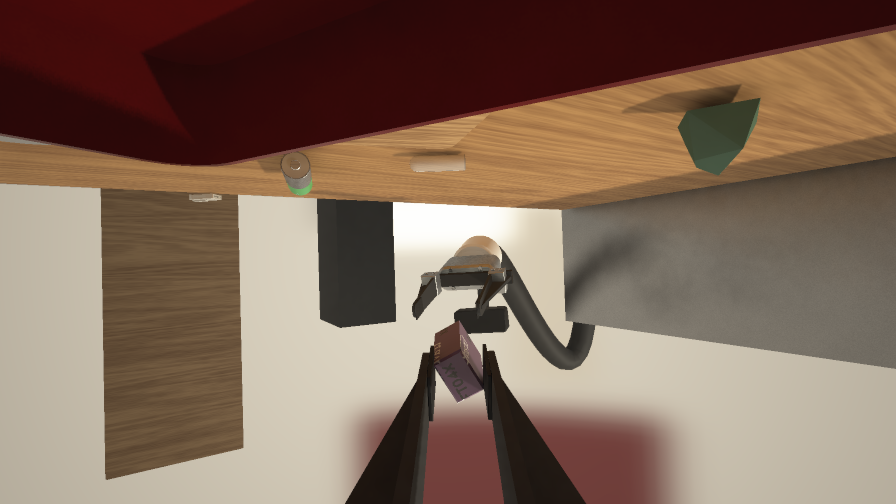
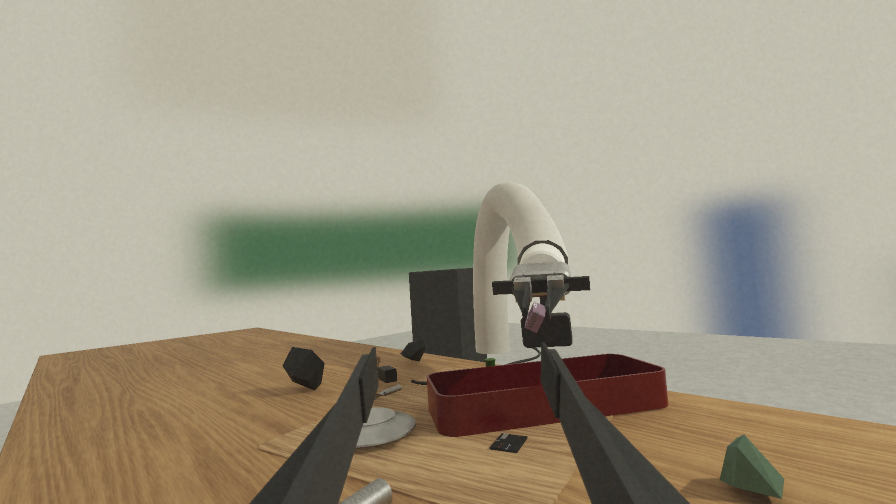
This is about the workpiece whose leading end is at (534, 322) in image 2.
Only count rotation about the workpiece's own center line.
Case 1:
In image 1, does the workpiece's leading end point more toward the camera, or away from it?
Away

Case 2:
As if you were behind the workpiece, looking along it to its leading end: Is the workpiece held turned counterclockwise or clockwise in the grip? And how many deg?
Counterclockwise, 29 deg
